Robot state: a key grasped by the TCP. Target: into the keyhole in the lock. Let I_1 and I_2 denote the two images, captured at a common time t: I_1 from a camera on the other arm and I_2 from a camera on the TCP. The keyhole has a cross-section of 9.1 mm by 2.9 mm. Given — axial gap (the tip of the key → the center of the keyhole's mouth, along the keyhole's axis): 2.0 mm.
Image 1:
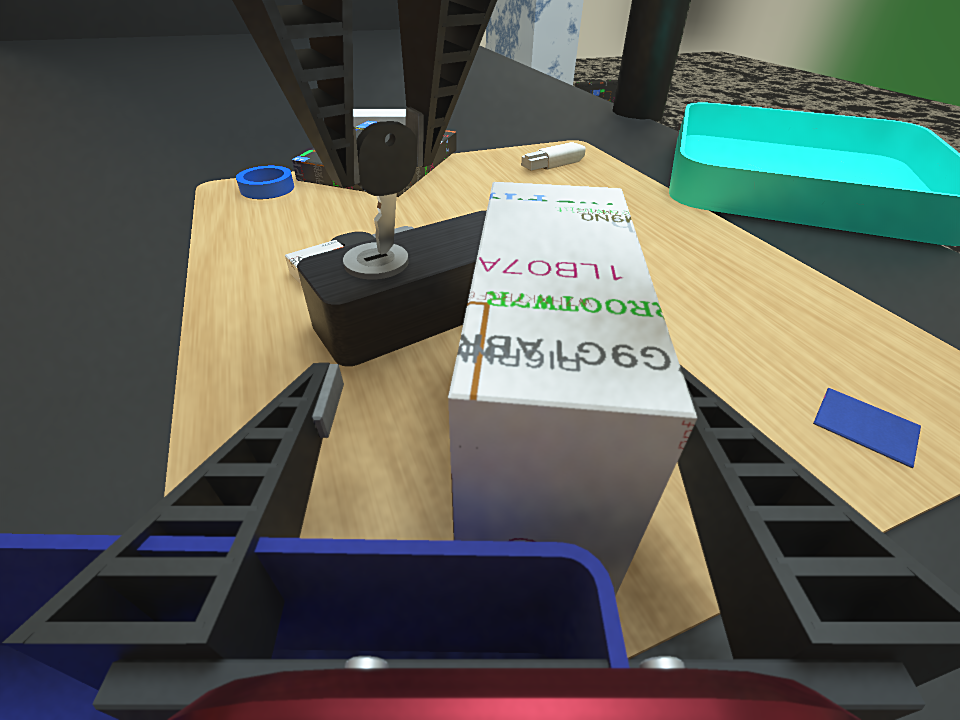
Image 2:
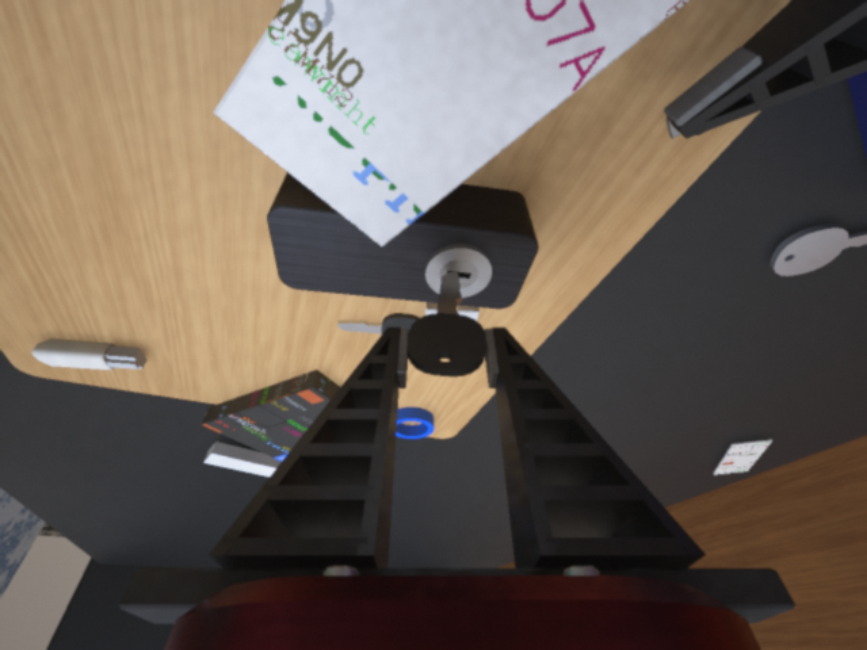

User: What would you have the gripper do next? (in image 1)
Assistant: Swing the key's rear end 8 deg to the left and 2 deg away from the viewer, pivoting on its leading end. Roll it 8 deg clockwise, as seen from its rear end. Shift the key 3 mm to the left and 1 mm away from the viewer. Then slide it straight in.
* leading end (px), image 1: (382, 252)
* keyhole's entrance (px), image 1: (375, 257)
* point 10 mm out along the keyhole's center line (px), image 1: (372, 232)
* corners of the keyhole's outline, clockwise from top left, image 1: (363, 258), (385, 252), (388, 255), (366, 261)
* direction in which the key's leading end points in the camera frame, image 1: [-0.17, 0.74, 0.65]
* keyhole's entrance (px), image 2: (458, 274)
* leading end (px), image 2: (453, 274)
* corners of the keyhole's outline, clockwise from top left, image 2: (447, 270), (471, 273), (469, 278), (445, 276)
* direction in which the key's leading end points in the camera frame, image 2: [0.10, -0.68, 0.73]
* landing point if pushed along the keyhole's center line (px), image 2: (453, 270)
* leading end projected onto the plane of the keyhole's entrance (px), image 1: (383, 257)

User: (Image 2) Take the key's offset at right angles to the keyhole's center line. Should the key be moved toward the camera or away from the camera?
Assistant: away from the camera

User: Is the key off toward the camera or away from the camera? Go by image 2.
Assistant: toward the camera
